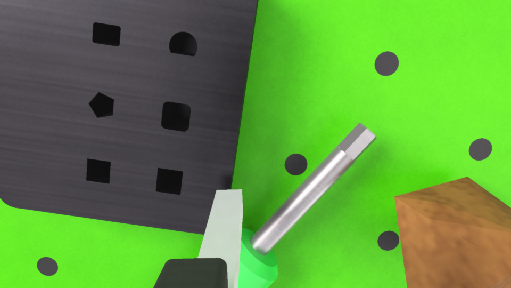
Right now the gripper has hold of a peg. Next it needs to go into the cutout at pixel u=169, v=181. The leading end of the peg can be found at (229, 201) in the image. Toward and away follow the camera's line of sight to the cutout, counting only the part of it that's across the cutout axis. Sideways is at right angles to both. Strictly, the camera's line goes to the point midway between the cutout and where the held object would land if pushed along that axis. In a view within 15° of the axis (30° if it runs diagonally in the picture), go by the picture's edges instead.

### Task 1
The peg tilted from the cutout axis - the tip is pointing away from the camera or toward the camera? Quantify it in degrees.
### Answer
1 deg away
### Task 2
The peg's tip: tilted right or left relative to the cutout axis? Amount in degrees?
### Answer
0 deg
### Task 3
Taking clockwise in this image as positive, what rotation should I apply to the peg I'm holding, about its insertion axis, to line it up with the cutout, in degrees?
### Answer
+10°
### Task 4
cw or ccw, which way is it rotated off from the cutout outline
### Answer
ccw
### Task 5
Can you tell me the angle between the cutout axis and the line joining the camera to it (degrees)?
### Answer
23
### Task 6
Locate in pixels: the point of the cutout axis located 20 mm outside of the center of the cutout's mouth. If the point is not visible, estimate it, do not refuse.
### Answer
(150, 208)
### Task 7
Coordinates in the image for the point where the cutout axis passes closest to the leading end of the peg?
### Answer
(164, 188)
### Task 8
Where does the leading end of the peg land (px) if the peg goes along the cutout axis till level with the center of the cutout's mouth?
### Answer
(231, 193)
